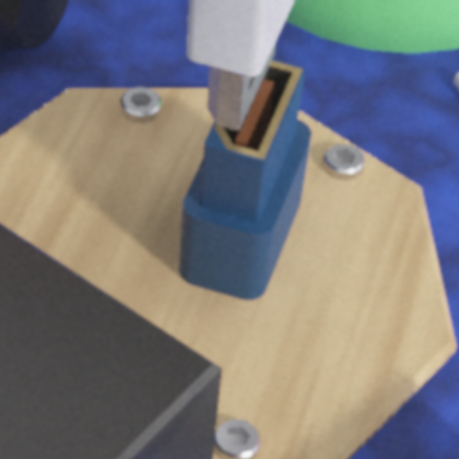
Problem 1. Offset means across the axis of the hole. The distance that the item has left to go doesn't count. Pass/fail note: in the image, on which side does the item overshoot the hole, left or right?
Left
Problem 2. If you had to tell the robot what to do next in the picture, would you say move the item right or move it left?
I'd say move it right.
